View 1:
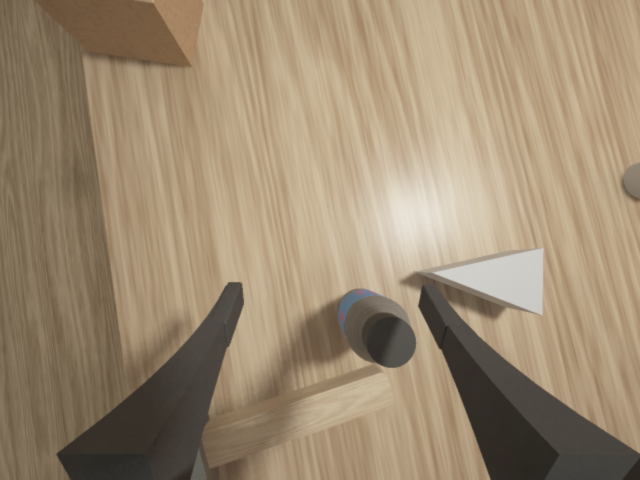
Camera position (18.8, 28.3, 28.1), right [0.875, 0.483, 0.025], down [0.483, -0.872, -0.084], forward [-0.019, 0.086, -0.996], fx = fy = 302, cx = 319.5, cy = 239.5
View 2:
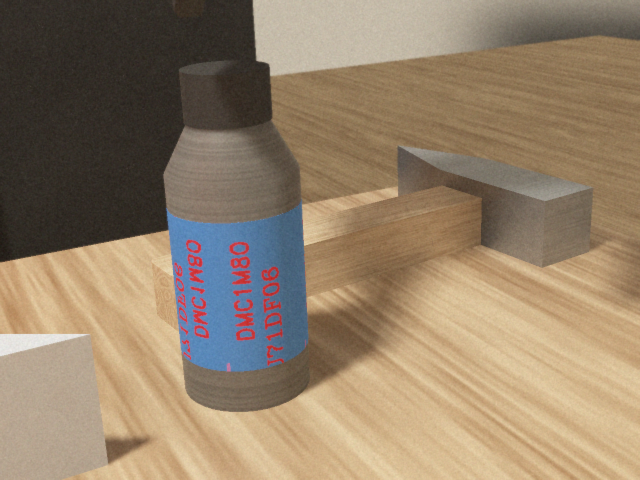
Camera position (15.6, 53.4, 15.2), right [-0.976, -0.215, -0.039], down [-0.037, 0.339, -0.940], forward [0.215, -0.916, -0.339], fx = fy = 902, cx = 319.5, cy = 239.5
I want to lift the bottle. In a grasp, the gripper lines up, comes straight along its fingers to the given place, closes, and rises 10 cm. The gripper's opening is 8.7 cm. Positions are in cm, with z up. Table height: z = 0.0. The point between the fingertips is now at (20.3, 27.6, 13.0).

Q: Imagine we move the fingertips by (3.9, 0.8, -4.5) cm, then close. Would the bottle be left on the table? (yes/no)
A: no
